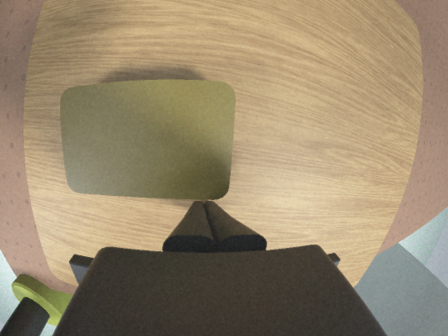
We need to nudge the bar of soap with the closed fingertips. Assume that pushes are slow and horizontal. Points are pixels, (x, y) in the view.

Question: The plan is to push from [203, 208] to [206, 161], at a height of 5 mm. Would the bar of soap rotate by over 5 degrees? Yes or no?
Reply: Yes
